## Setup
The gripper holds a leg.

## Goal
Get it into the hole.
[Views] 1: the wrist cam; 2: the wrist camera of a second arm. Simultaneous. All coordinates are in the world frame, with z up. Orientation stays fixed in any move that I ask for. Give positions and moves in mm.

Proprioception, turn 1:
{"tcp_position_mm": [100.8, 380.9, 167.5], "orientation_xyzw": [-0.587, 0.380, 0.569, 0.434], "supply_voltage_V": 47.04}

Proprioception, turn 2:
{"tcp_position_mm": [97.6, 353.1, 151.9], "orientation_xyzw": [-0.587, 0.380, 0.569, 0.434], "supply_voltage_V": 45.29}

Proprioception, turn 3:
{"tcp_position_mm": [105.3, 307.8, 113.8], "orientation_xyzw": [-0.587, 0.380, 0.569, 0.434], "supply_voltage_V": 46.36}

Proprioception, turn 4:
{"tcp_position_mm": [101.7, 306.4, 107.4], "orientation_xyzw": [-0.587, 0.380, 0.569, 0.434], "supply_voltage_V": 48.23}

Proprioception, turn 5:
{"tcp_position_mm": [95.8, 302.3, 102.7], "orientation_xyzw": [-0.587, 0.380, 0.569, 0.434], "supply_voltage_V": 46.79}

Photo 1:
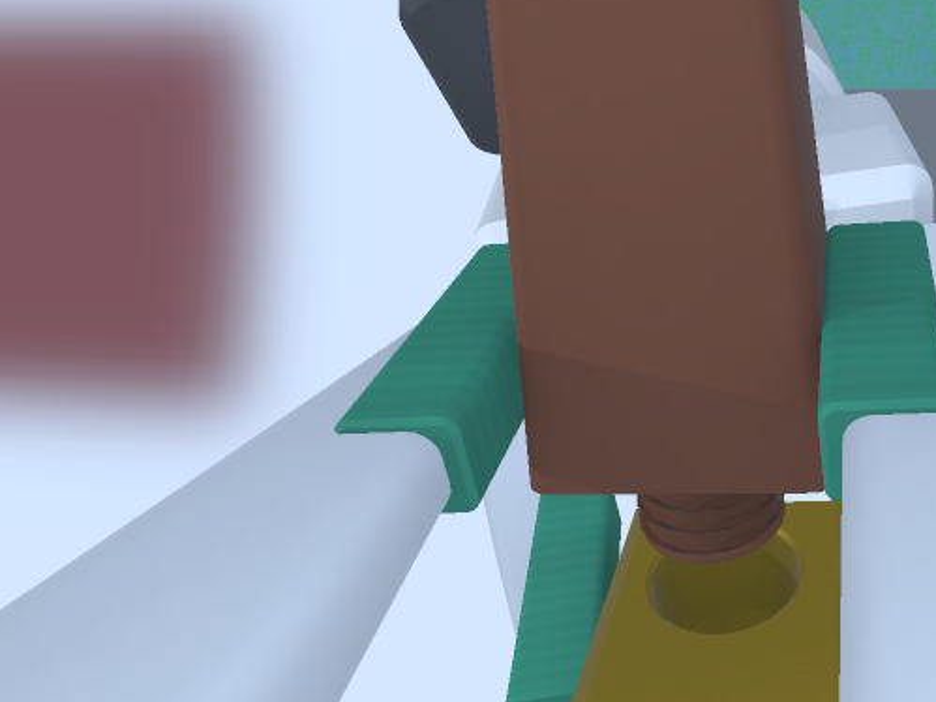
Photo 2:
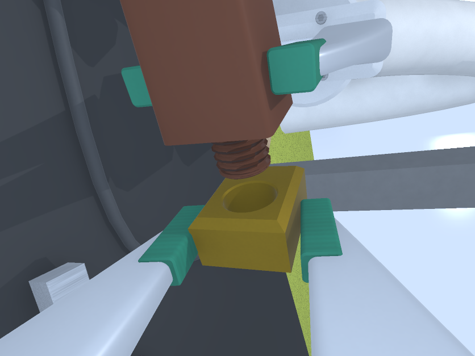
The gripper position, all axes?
[95.8, 302.3, 102.7]
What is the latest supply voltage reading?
46.79 V
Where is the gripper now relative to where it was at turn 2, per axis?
[-1.8, -50.8, -49.2]
